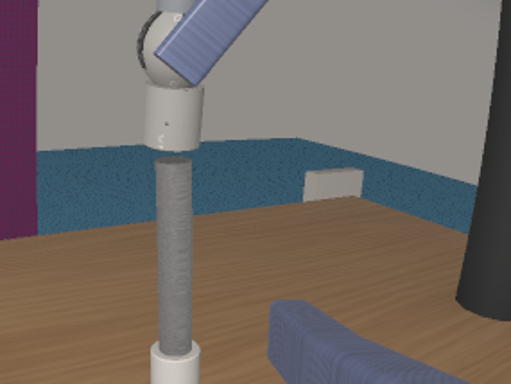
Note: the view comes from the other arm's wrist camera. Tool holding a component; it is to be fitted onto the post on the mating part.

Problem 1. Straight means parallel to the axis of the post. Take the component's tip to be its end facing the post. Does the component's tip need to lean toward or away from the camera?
It needs to lean toward the camera.
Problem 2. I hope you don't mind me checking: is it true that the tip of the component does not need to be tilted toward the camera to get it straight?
No
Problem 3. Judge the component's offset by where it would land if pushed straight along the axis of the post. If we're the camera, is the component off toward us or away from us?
away from us
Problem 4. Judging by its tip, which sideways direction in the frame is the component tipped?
Left
